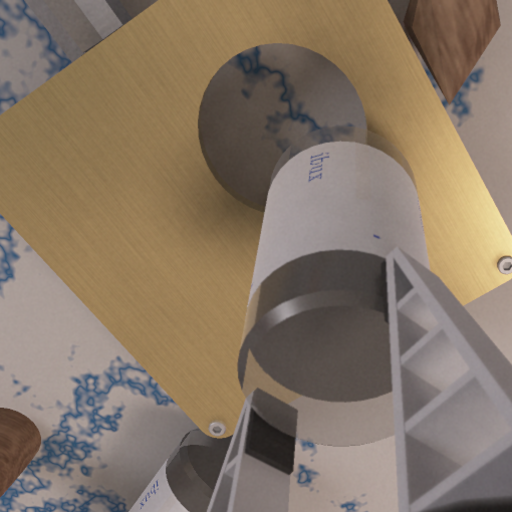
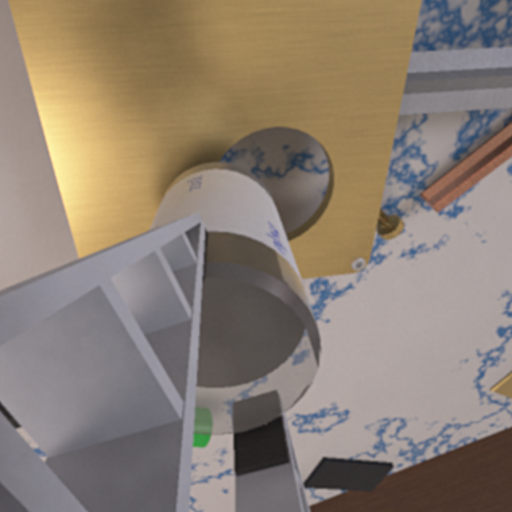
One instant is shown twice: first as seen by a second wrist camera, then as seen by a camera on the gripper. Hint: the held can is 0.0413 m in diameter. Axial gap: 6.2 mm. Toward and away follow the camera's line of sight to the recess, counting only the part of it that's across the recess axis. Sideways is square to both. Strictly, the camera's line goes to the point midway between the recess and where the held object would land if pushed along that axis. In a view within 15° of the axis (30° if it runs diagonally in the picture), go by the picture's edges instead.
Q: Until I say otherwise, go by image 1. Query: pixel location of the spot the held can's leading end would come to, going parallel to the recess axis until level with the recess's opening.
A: [342, 187]
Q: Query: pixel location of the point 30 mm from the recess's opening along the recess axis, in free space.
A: [278, 162]
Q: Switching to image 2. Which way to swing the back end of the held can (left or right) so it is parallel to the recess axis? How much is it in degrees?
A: right, 4°
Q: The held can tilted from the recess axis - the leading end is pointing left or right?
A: right
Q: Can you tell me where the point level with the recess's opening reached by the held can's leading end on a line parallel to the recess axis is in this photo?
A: [215, 211]
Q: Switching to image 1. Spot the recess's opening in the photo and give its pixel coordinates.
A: [283, 134]
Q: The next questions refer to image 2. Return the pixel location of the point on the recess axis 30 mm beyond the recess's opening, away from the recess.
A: [295, 230]
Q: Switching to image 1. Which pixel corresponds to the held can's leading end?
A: [343, 194]
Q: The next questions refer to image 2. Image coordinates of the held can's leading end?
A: [217, 218]
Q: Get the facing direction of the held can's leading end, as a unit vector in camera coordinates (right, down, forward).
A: [0.00, -0.45, 0.89]
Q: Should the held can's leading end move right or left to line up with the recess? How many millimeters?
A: right, 22.1 mm
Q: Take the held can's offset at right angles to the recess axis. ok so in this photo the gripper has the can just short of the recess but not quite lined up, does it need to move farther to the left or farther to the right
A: farther to the right
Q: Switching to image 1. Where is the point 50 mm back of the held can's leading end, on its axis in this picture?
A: [342, 296]
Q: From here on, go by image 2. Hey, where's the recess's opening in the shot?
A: [272, 191]
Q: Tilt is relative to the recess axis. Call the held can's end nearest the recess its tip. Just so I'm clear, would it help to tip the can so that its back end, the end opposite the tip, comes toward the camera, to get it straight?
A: No
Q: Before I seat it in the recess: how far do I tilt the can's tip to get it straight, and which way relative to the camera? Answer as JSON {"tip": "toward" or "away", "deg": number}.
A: {"tip": "toward", "deg": 9}
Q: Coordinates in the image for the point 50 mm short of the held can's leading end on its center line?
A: [215, 288]
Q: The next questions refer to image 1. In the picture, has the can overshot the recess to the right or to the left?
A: It has overshot to the right.
